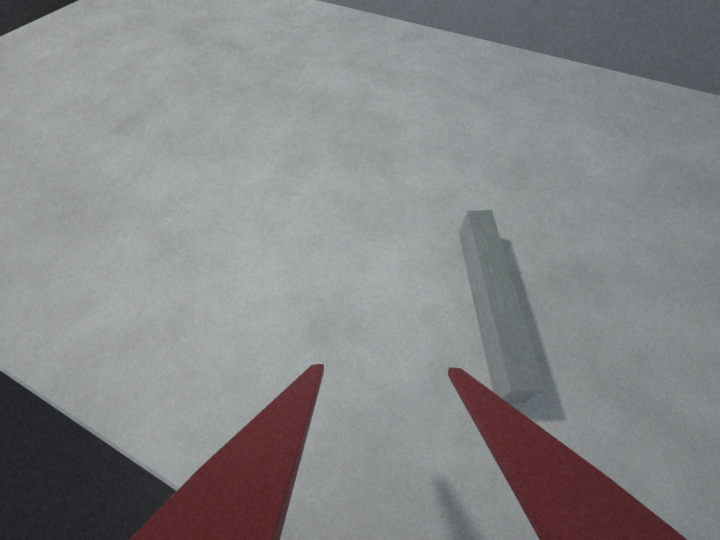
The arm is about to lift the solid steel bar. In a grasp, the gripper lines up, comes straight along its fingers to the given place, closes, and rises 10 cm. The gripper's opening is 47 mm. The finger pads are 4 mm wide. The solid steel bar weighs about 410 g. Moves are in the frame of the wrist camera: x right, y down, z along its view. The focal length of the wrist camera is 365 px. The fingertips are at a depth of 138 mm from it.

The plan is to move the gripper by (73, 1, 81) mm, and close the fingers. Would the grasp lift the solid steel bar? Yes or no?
Yes

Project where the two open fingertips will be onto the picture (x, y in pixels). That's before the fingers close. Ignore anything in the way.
(458, 332) and (536, 334)

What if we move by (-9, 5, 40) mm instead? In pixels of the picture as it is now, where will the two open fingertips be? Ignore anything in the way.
(313, 356) and (410, 359)

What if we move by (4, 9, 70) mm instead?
(342, 351) and (425, 353)
